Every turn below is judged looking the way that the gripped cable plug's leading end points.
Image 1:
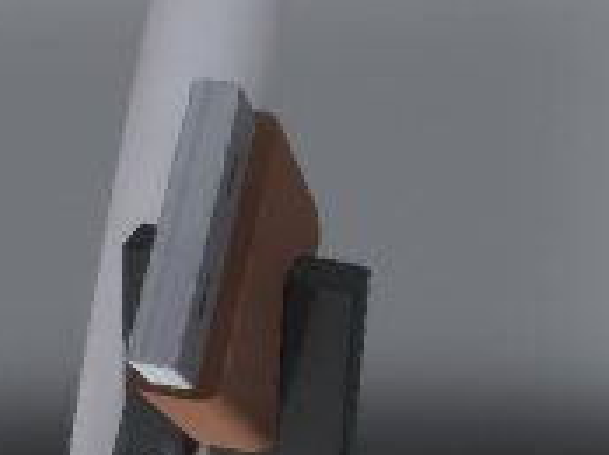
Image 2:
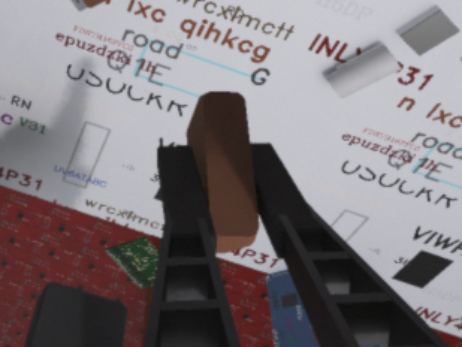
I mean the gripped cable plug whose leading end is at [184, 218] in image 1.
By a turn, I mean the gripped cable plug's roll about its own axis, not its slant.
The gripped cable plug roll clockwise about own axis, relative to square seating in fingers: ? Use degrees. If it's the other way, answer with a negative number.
3
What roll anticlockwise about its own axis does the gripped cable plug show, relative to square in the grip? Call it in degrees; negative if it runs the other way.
-3
